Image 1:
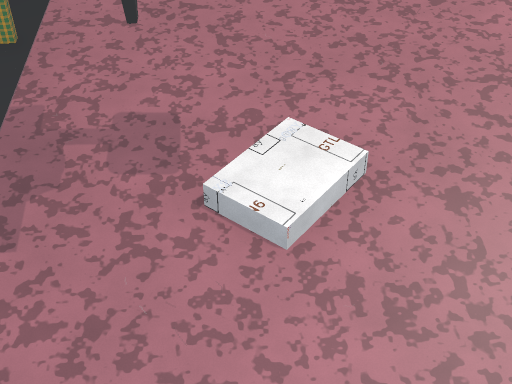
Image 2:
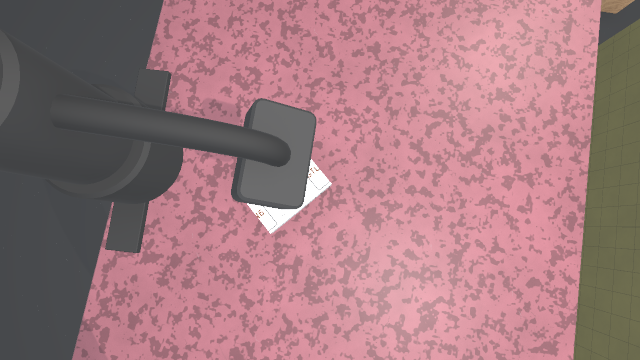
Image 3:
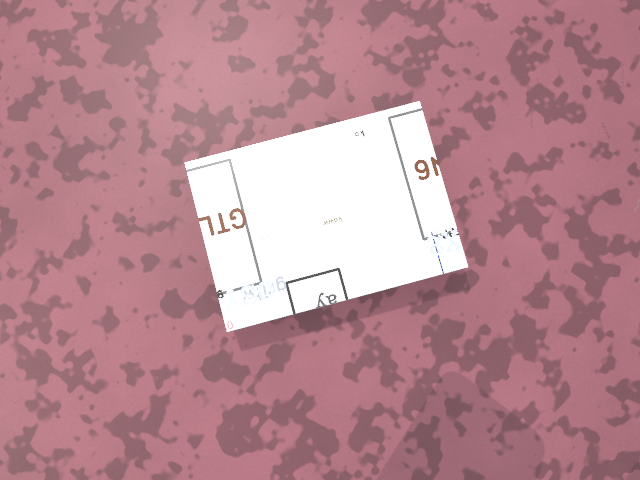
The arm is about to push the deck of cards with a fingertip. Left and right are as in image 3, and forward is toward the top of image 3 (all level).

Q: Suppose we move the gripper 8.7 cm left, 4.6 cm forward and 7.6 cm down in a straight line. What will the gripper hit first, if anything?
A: Nothing
